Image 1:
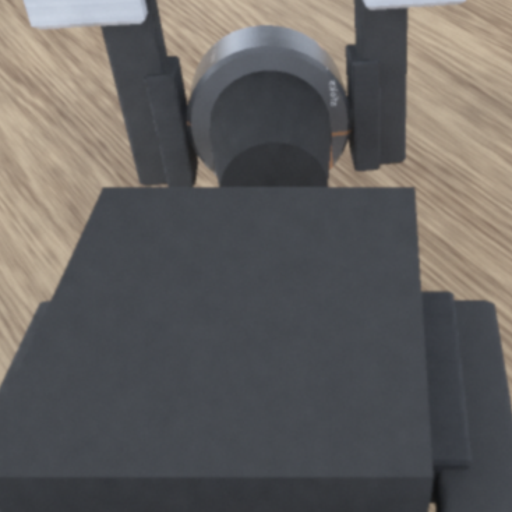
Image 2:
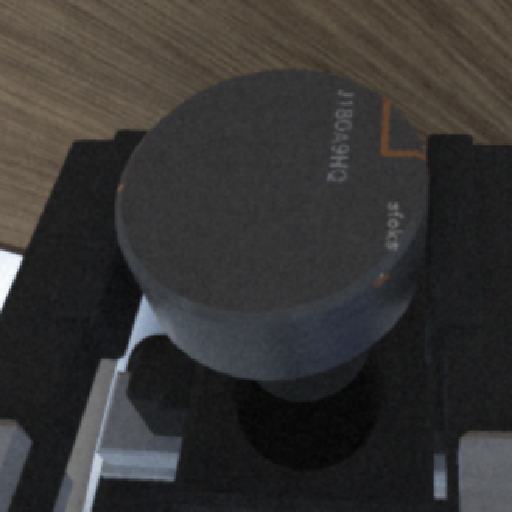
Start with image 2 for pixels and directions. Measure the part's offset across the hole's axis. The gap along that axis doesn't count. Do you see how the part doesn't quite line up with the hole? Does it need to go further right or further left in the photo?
It needs to go further right.
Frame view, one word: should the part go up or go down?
down
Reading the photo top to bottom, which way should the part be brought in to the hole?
Toward the bottom
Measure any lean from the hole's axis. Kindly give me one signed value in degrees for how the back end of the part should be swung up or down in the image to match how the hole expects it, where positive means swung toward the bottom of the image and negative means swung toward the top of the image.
+9.3°
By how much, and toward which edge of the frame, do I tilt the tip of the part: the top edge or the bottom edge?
9.3° toward the top edge
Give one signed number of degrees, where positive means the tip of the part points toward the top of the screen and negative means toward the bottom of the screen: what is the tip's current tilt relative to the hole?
-9.3
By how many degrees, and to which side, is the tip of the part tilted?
8.8° to the right
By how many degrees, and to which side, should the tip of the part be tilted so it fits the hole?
8.8° to the left
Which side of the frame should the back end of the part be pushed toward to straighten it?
Right
